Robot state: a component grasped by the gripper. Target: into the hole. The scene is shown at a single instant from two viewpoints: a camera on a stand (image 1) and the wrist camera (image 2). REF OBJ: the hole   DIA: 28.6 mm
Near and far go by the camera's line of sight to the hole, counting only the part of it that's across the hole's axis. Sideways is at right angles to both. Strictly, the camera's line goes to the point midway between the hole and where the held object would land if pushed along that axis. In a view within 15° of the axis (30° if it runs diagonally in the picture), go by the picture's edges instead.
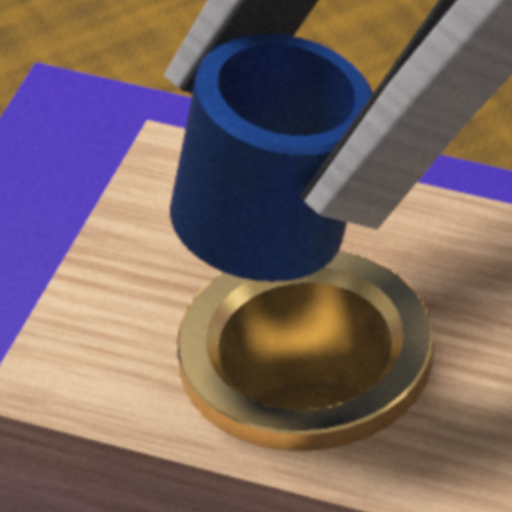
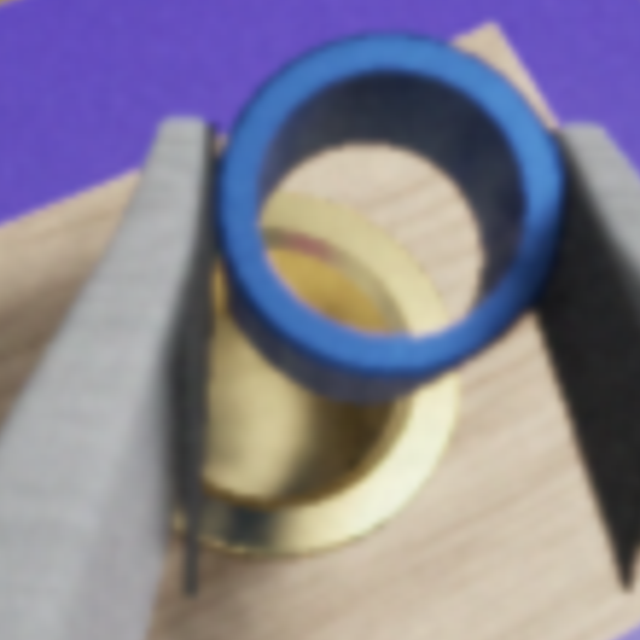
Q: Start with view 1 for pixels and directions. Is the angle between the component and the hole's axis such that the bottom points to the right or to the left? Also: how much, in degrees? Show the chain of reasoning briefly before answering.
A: Bottom at [256, 220]
20 mm back along its center line: [278, 126]
If it were straight, that would be at [249, 128]
The difference has a component of 28.8 px to the right
At about 6.46 px/mm, that's 28.8 / 6.46 = 4.5 mm
Its top leans asin(4.5 / 20) = 13° that way, so its bottom points to the left
=> left, 13°

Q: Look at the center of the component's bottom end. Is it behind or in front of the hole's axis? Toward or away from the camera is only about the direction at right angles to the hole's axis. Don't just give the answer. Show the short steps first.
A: View 1: bottom at [256, 220], hole at [304, 336]
View 2: bottom at [367, 256], hole at [272, 365]
Let g be the gap along the axis, d the offset away from view 1's camera, and s the offset to the right in view 1
s ≈ -6.3 mm
In view 1 it looks 19.0 mm out along the axis: 0.69 g + 0.73 d + 0.01 s = 19.0
In view 2 it looks 3.7 mm across the axis (right is positive): 0.97 d - 0.24 s = 3.7
Solving: g = 25.2 mm, d = 2.3 mm
=> behind

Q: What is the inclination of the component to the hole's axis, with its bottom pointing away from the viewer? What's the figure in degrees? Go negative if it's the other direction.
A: -2
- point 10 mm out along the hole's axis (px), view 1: [301, 294]
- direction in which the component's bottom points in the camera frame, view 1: [-0.17, 0.73, 0.67]
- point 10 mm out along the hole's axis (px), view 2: [285, 338]
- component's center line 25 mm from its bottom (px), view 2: [389, 205]
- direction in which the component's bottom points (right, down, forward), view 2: [-0.02, 0.35, 0.94]
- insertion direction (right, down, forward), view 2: [-0.14, 0.52, 0.84]
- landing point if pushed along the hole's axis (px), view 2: [323, 336]
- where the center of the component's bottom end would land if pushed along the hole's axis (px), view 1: [265, 329]
